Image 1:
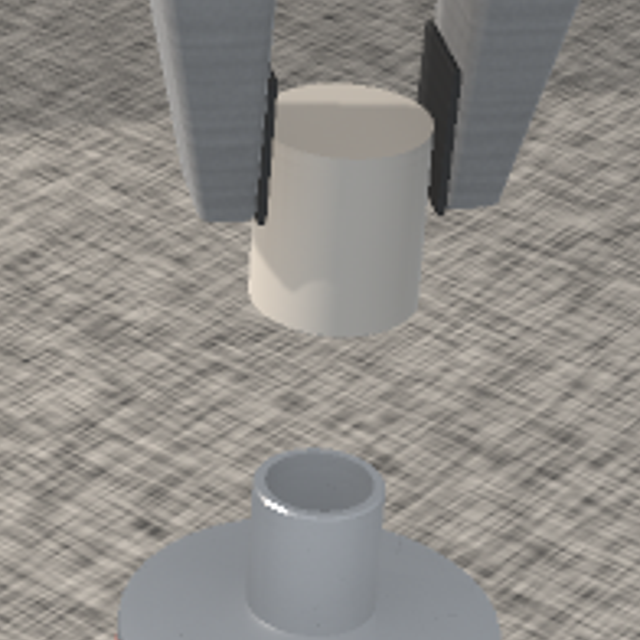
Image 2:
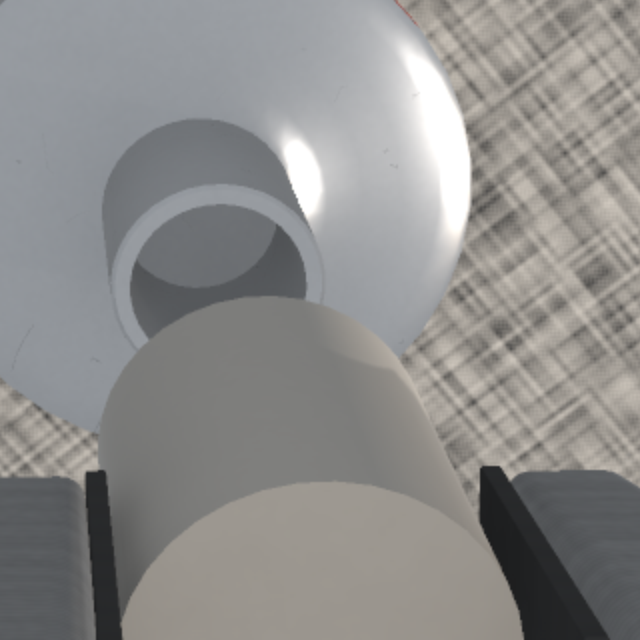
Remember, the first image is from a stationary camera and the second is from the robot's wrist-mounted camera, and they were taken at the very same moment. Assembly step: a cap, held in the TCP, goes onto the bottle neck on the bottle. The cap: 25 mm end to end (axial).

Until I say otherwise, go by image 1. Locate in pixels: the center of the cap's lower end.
(333, 296)
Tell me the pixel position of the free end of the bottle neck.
(319, 481)
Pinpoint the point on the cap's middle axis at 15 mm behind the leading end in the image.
(341, 189)
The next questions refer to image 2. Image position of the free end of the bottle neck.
(218, 287)
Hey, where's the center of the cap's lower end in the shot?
(260, 446)
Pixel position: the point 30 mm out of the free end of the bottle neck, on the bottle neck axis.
(265, 465)
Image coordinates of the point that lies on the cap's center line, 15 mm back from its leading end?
(293, 569)
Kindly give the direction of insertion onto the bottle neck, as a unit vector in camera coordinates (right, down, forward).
[0.00, -0.26, 0.97]
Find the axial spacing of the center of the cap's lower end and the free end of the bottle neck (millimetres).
27.6
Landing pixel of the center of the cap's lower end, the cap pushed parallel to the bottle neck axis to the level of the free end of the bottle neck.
(218, 286)
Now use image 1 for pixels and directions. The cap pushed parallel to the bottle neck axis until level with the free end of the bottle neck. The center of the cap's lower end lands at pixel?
(319, 482)
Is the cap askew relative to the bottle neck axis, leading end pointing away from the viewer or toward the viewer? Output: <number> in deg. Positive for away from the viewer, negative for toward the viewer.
0
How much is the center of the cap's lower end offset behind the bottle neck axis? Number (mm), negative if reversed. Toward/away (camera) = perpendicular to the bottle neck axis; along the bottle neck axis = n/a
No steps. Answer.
-0.1
